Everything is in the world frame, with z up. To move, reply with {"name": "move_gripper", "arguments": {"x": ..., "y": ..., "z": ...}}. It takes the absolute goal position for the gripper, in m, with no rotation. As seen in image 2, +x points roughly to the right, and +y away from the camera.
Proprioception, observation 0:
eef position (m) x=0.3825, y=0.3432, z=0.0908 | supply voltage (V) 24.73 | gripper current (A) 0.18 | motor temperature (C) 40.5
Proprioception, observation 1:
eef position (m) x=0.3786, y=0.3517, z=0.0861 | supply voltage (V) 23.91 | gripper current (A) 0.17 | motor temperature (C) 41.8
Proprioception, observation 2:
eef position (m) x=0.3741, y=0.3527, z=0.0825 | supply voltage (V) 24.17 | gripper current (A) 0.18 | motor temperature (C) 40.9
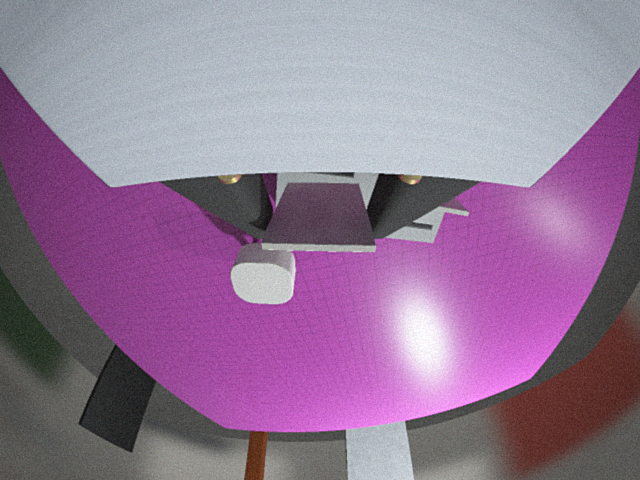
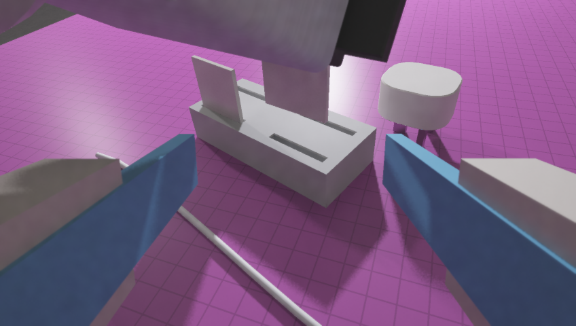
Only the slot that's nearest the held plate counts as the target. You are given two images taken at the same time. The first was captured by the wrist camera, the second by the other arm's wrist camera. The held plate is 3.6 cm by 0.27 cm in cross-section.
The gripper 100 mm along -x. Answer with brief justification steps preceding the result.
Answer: Now at x=0.3741, y=0.3527, z=0.0825
Move by x=-0.1000, y=0.0000, z=0.0000
x: 0.3741 - 0.1000 = 0.2741
y: 0.3527 + 0.0000 = 0.3527
z: 0.0825 + 0.0000 = 0.0825
So: {"name": "move_gripper", "arguments": {"x": 0.2741, "y": 0.3527, "z": 0.0825}}
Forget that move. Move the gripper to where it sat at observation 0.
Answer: {"name": "move_gripper", "arguments": {"x": 0.3825, "y": 0.3432, "z": 0.0908}}
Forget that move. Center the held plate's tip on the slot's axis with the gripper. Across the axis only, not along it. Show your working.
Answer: Now at x=0.3741, y=0.3527, z=0.0825
Move by x=-0.0003, y=-0.0012, z=0.0000
x: 0.3741 - 0.0003 = 0.3738
y: 0.3527 - 0.0012 = 0.3515
z: 0.0825 + 0.0000 = 0.0825
So: {"name": "move_gripper", "arguments": {"x": 0.3738, "y": 0.3515, "z": 0.0825}}
